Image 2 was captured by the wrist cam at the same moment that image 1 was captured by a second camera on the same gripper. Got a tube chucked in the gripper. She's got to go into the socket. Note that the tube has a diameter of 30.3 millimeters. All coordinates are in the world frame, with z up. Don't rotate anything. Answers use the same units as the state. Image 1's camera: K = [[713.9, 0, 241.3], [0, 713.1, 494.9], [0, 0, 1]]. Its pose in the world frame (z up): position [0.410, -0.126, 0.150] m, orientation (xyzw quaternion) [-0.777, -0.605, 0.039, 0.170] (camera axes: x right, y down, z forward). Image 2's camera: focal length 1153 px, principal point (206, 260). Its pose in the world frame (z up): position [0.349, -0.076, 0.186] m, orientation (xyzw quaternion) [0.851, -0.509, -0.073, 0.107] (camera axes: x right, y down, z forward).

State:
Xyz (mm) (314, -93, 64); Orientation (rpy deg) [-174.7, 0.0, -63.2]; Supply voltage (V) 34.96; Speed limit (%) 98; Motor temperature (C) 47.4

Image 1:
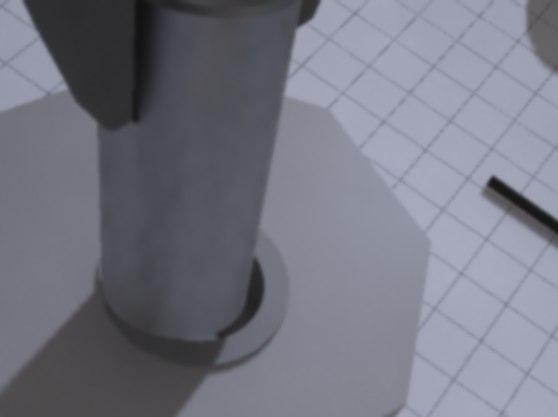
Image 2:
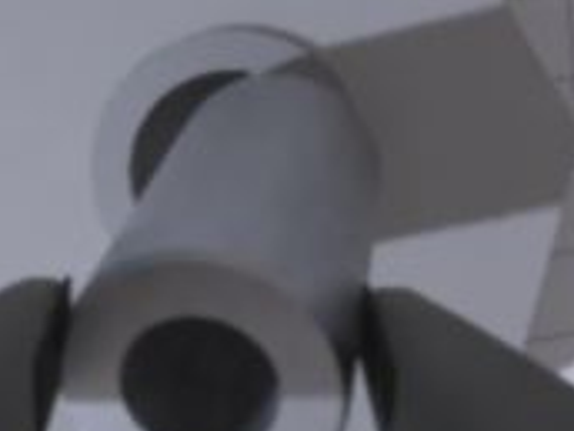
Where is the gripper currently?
(314, -93, 64)
